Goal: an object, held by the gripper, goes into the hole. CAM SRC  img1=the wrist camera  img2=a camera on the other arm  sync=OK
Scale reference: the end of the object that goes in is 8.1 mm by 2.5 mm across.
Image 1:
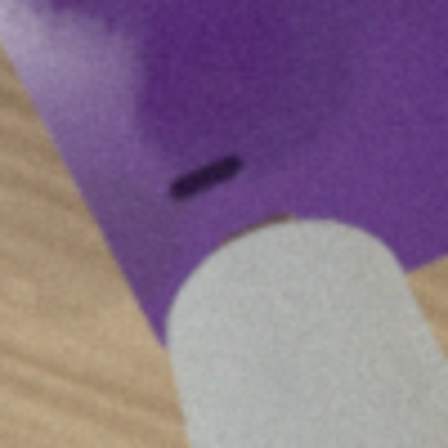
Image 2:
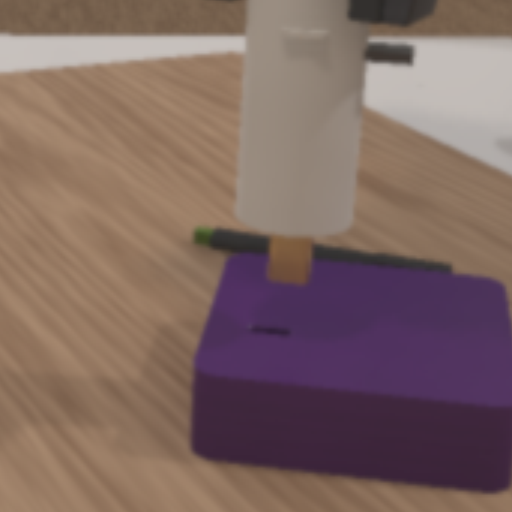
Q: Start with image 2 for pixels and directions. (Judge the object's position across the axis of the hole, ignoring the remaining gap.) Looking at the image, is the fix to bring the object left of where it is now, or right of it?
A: The fix is to bring it left.
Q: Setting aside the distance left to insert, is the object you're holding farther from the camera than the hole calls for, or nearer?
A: Nearer
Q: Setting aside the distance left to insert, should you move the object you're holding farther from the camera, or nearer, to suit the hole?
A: Farther
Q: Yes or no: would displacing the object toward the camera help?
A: No
